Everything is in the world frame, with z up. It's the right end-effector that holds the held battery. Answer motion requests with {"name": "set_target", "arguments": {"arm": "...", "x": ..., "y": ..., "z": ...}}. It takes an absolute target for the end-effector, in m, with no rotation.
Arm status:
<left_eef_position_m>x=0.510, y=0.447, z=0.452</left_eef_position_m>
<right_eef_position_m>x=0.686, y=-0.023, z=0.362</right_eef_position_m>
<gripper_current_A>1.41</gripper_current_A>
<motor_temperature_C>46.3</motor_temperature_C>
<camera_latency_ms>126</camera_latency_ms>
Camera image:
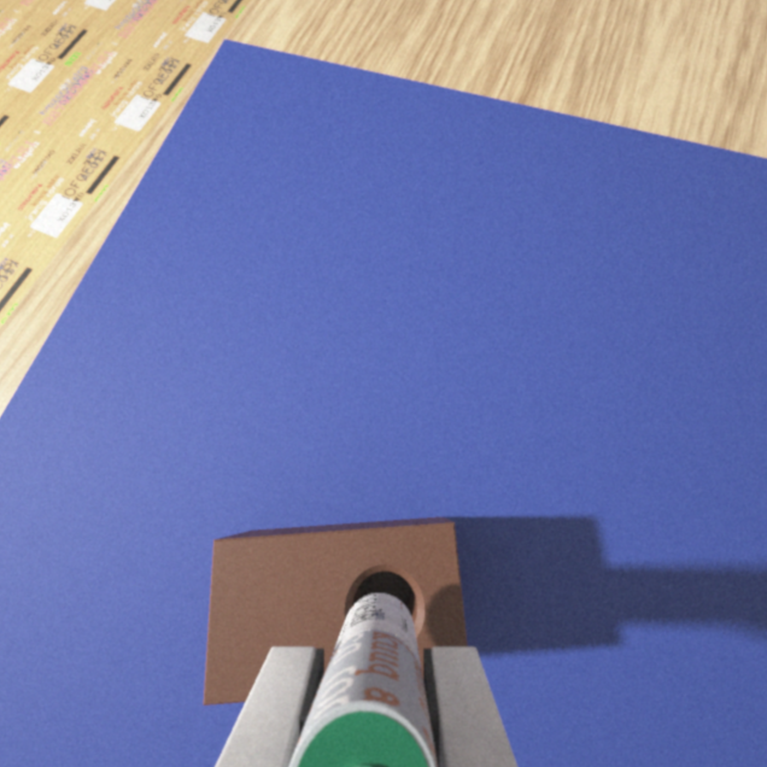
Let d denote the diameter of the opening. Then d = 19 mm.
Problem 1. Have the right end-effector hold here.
{"name": "set_target", "arguments": {"arm": "right", "x": 0.686, "y": -0.023, "z": 0.362}}
